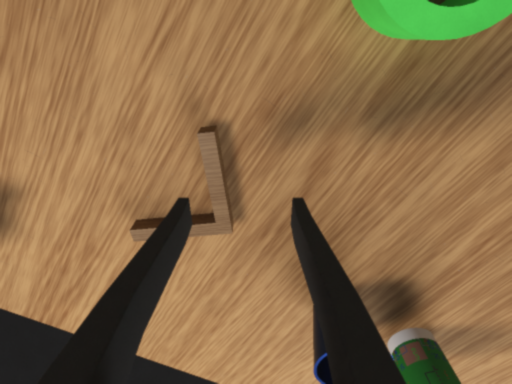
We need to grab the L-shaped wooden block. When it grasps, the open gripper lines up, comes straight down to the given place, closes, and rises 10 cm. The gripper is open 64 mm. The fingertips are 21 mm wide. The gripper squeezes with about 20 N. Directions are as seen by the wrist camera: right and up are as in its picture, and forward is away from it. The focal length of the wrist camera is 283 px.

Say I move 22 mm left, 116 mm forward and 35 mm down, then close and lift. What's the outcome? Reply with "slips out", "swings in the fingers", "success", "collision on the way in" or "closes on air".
collision on the way in
